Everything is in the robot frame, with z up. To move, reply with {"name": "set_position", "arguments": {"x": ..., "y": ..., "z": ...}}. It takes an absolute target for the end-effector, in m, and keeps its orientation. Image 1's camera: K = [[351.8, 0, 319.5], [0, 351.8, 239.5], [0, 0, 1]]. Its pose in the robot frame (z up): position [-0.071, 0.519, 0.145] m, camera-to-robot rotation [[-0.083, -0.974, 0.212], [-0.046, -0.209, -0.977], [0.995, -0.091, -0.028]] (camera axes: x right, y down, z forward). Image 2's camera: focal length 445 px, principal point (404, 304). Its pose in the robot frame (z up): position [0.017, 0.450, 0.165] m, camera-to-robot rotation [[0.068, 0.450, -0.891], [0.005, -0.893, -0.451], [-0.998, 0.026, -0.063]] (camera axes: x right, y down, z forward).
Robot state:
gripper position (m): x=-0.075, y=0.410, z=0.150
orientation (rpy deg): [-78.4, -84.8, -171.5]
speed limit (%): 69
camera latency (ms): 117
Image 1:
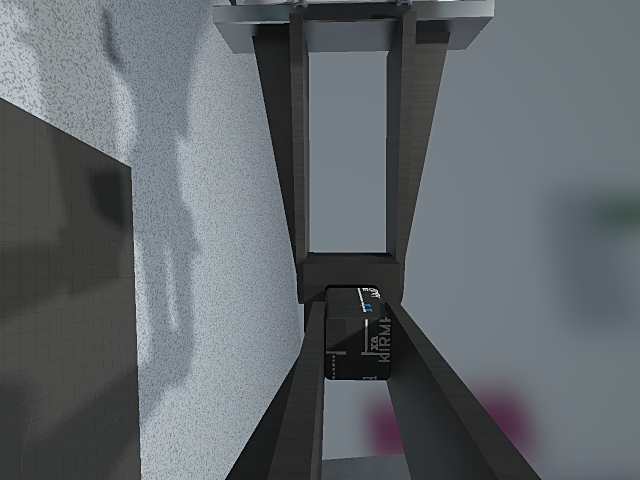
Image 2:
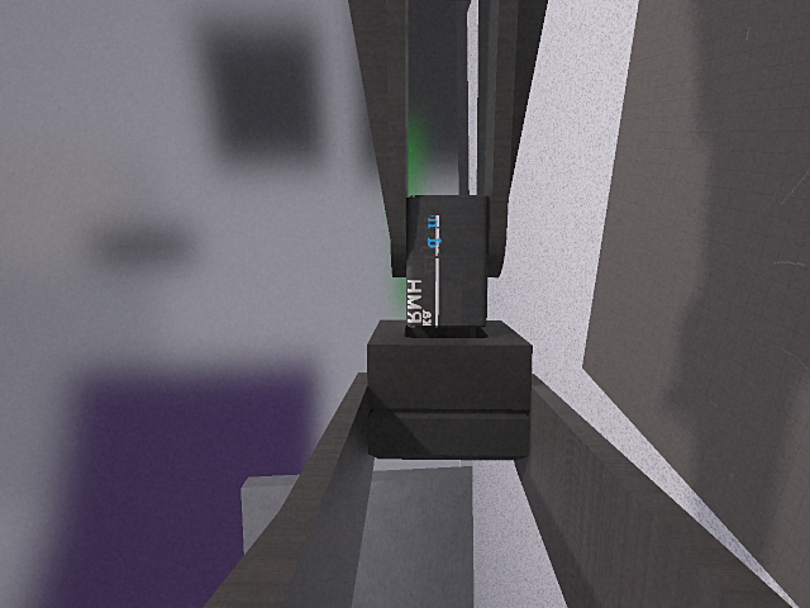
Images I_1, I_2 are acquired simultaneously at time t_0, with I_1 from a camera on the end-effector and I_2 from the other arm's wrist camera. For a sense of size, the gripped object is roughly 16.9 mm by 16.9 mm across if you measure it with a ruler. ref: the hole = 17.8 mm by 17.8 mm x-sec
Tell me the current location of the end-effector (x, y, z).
x=-0.075, y=0.410, z=0.150
